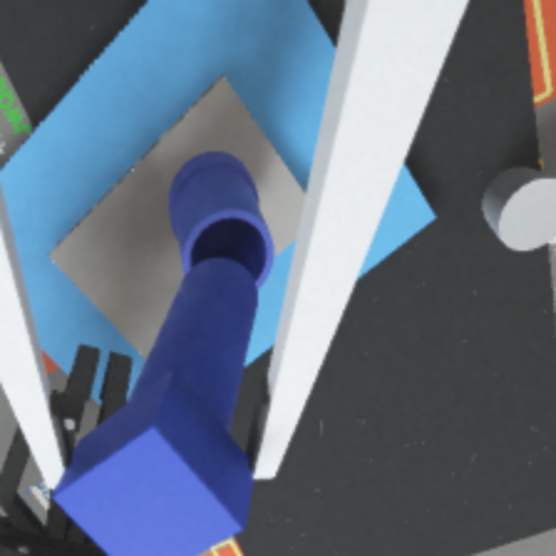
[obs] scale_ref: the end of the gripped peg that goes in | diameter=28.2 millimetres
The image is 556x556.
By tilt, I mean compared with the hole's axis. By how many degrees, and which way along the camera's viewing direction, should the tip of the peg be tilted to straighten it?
5° toward the camera

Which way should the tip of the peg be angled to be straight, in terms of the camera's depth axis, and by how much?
Toward the camera, 5°

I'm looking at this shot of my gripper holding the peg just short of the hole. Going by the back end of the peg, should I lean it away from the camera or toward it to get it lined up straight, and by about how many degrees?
Away from the camera, 5°

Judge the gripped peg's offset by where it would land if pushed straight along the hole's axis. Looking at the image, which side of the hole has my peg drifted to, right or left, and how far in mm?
Left, 7 mm

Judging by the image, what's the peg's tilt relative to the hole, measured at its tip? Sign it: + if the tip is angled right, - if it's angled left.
11°

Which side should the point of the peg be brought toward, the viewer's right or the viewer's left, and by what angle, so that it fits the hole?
The viewer's left, 11°

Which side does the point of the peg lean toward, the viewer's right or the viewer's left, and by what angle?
The viewer's right, 11°
